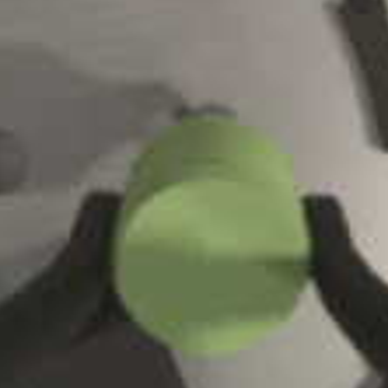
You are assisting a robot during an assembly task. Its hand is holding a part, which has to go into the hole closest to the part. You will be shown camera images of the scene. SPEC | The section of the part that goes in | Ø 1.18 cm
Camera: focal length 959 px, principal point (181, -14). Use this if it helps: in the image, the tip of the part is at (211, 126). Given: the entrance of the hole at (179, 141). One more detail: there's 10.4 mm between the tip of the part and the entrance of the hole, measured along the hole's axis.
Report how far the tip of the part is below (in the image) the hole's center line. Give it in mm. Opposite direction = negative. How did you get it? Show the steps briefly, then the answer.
Tip at (211, 126), hole at (179, 141)
Gap along the axis ≈ 10.4 mm
Pushed straight in, it lands at (209, 124)
Its miss has a component of 16.3 px up in the image
Scale that way ≈ 4.91 px/mm
Offset = 16.3 / 4.91 = 3.3 mm
Answer: -3.3

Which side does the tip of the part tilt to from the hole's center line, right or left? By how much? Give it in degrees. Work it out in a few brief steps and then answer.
Tip at (211, 126)
50 mm back along its center line: (210, 239)
If it were straight, that would be at (222, 137)
The difference has a component of 11.9 px left
At about 6.94 px/mm, that's 11.9 / 6.94 = 1.7 mm
Its rear end leans asin(1.7 / 50) = 2° that way, so its tip points right
Answer: Right, 2 degrees

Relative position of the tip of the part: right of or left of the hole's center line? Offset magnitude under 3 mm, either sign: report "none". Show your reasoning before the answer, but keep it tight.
Tip at (211, 126), hole at (179, 141)
Gap along the axis ≈ 10.4 mm
Pushed straight in, it lands at (209, 124)
Its miss has a component of 30.5 px right
Scale that way ≈ 4.85 px/mm
Offset = 30.5 / 4.85 = 6.3 mm
Answer: Right

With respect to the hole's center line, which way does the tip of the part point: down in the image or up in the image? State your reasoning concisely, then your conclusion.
Tip at (211, 126)
50 mm back along its center line: (210, 239)
If it were straight, that would be at (222, 137)
The difference has a component of 102.8 px down in the image
At about 7.07 px/mm, that's 102.8 / 7.07 = 14.5 mm
Its rear end leans asin(14.5 / 50) = 17° that way, so its tip points up in the image
Answer: Up
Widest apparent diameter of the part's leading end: 45 px
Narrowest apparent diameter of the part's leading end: 43 px
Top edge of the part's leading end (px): (211, 104)
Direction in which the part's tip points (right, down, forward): [0.03, -0.18, 0.98]
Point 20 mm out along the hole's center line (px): (179, 146)
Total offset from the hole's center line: 7.1 mm
